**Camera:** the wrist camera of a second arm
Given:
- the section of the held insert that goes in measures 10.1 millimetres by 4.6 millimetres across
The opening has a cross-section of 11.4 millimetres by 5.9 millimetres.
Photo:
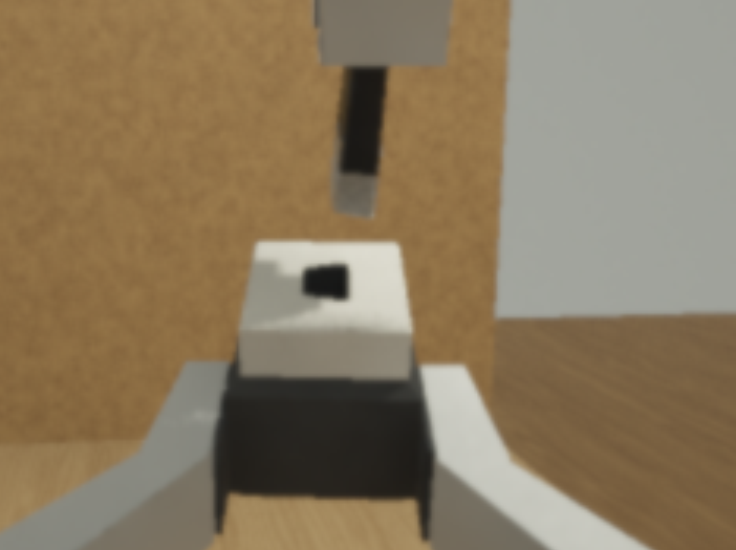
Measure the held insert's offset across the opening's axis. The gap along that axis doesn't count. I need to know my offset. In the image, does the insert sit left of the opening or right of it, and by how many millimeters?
Right of it, 2.7 mm
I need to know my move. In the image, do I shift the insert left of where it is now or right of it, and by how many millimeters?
Left of it, 2.7 mm
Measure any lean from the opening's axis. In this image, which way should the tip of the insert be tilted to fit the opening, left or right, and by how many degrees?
Right, 4 degrees
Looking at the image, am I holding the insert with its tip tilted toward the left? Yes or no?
Yes
